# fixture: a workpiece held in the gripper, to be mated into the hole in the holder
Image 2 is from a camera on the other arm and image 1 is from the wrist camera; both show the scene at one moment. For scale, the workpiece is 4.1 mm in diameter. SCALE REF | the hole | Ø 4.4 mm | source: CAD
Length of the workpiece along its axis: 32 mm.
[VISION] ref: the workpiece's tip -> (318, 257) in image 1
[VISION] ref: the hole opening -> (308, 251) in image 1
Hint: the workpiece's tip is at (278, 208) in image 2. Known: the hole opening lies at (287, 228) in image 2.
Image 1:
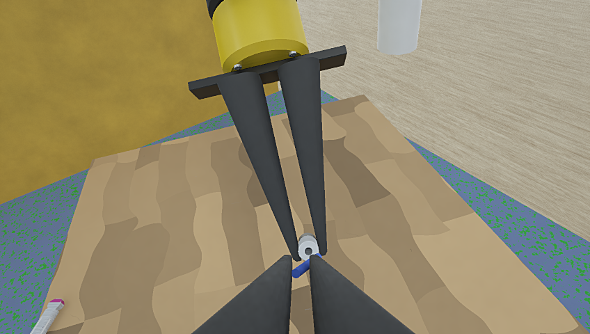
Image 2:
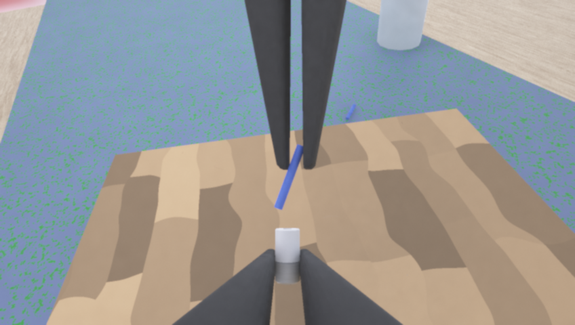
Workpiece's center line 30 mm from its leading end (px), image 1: (297, 272)
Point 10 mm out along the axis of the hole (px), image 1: (309, 256)
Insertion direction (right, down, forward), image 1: [0.01, 0.00, 1.00]
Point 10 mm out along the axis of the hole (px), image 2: (287, 207)
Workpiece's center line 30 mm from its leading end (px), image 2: (299, 149)
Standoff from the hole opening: 10 mm
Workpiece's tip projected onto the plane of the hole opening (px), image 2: (278, 228)
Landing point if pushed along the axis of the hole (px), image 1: (317, 252)
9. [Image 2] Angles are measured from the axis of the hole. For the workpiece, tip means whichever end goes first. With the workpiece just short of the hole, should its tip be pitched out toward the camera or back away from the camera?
Out toward the camera
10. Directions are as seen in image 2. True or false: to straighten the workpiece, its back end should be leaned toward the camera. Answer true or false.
false
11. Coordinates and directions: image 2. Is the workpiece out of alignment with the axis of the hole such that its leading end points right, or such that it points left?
Left
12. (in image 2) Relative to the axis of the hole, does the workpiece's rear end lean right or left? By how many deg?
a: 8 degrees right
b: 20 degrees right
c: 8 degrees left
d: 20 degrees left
b
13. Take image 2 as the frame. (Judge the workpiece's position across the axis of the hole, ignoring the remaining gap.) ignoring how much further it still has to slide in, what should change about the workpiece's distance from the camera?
make it closer
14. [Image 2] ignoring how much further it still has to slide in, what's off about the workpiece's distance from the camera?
it's too far
